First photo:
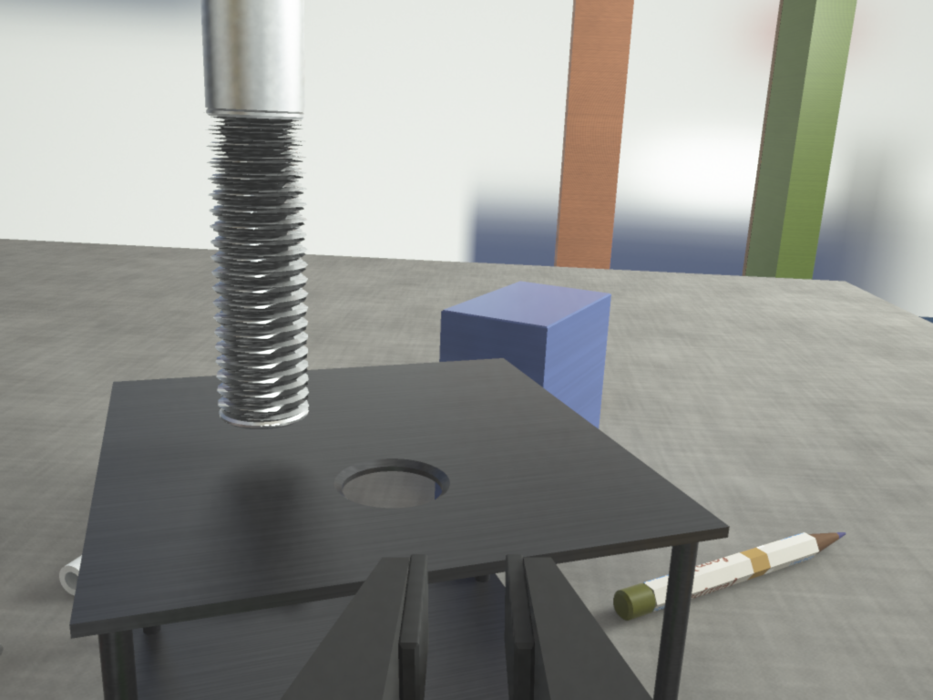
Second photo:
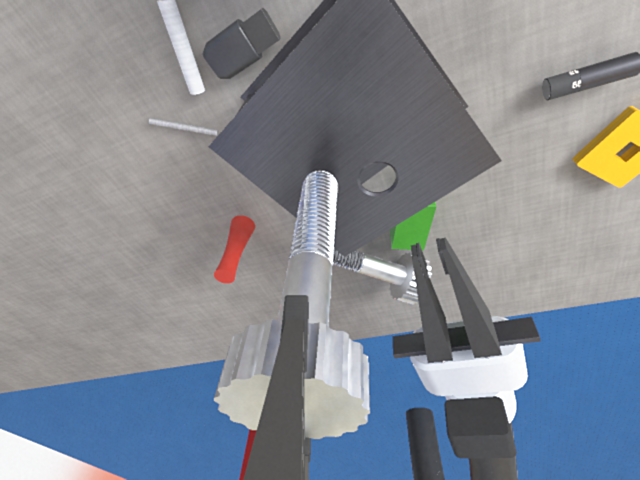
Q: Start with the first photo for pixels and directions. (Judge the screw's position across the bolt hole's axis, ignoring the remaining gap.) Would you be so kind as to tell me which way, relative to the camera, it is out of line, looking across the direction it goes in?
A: Away from the camera

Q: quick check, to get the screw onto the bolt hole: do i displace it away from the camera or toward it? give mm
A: toward the camera, 19.0 mm

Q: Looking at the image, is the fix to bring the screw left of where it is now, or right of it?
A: The fix is to bring it right.

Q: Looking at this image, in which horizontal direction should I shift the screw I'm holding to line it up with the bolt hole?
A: To the right.
